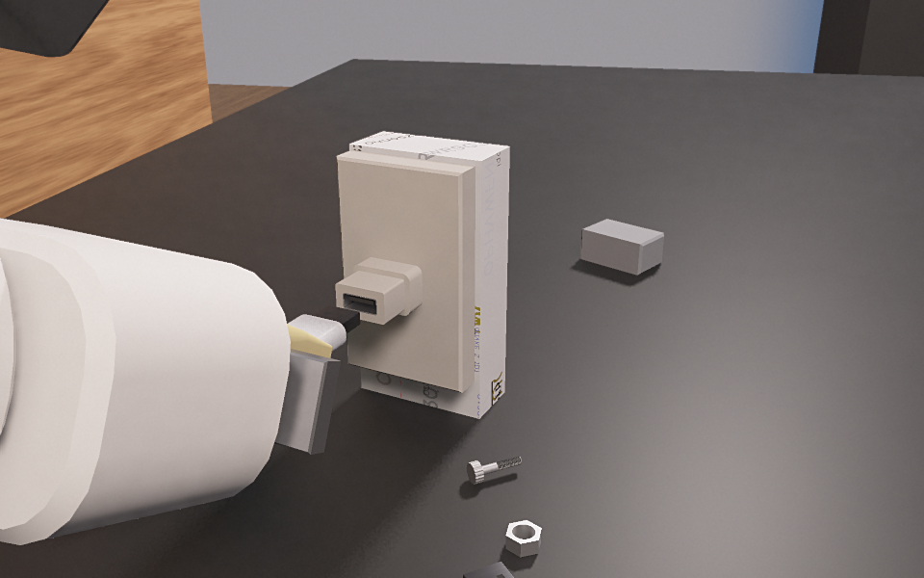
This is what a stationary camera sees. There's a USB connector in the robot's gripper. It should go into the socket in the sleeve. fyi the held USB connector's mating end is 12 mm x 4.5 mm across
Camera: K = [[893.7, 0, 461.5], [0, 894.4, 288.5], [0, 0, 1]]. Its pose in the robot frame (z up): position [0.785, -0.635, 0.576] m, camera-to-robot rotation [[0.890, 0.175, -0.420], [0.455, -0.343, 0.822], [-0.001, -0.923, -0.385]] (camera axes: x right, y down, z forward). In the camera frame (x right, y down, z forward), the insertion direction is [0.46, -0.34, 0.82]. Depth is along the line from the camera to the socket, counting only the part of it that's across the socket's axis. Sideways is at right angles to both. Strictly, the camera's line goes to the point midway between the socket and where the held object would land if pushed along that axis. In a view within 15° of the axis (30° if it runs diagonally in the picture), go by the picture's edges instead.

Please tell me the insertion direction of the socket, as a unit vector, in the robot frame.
[0.00, 1.00, 0.00]
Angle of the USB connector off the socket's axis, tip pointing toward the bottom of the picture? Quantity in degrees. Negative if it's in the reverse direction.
0
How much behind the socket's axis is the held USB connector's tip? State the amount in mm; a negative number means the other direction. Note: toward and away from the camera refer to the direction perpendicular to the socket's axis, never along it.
-0.2
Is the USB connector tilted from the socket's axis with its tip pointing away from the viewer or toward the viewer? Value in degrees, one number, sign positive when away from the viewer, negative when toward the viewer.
0
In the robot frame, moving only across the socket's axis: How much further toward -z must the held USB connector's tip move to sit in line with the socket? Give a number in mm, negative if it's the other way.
0.0
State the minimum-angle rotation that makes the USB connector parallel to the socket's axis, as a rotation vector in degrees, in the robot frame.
[0, 0, 0]
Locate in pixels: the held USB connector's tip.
[344, 314]
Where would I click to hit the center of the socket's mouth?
[359, 303]
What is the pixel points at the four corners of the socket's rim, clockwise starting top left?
[343, 293], [375, 300], [376, 314], [344, 307]
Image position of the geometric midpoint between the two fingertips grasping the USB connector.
[286, 354]
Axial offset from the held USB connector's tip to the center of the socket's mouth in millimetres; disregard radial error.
9.4 mm
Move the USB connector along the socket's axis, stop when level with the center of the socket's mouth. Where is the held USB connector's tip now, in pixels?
[360, 304]
